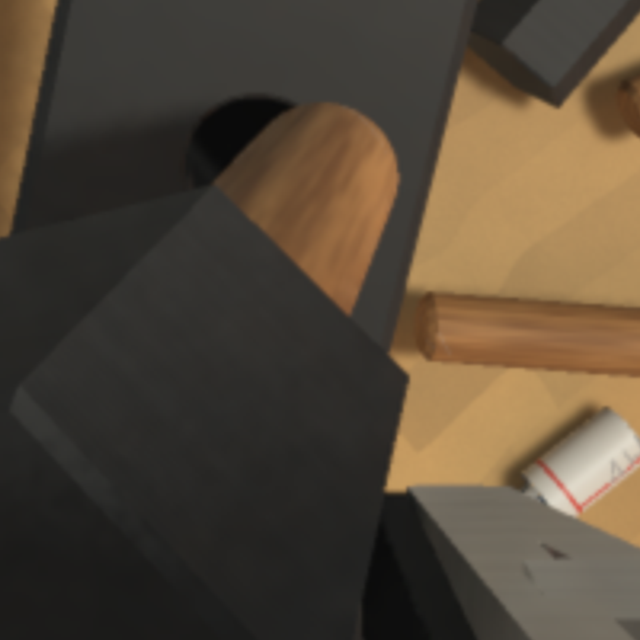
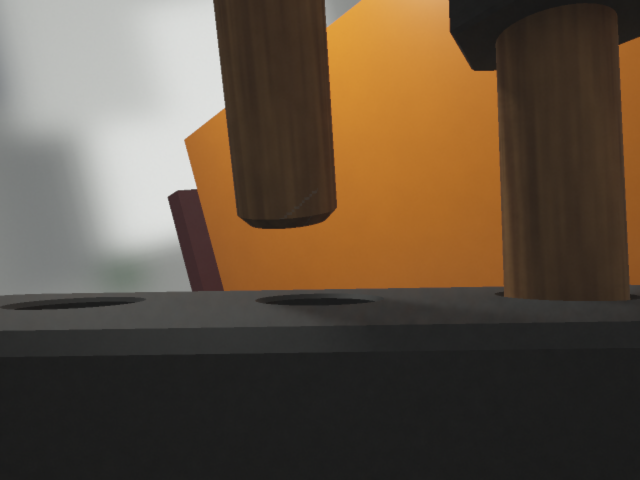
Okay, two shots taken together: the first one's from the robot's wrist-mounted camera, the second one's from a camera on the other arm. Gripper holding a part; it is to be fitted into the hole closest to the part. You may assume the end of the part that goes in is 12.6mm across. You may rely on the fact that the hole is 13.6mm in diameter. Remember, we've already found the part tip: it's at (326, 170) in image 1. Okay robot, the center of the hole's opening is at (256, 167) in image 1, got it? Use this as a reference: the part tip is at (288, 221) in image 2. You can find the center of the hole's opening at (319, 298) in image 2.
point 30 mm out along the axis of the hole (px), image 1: (288, 291)
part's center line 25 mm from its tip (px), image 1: (281, 239)
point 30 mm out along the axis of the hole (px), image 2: (315, 42)
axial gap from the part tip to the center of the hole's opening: 9.4 mm
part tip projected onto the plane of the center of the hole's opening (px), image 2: (289, 295)
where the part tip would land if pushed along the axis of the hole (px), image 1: (313, 139)
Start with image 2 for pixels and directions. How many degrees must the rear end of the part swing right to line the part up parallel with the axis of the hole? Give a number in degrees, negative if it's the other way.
4
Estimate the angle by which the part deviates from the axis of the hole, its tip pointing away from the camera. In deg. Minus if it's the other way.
15
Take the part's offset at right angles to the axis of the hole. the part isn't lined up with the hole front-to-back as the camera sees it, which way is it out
back, away from the camera
